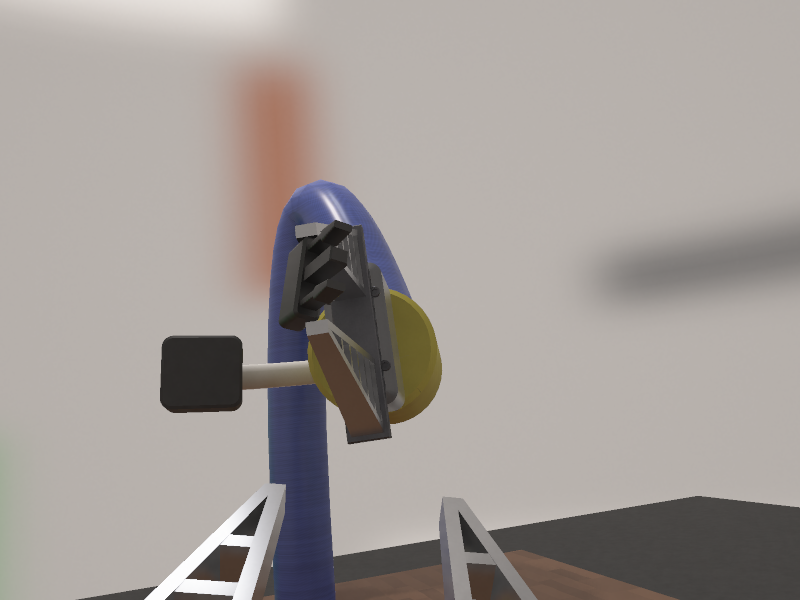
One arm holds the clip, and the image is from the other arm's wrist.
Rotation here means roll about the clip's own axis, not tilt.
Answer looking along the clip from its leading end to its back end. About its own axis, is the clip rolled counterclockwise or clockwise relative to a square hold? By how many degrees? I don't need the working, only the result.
clockwise, 14 degrees
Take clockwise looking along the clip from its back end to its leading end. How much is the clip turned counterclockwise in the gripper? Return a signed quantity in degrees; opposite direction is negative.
14
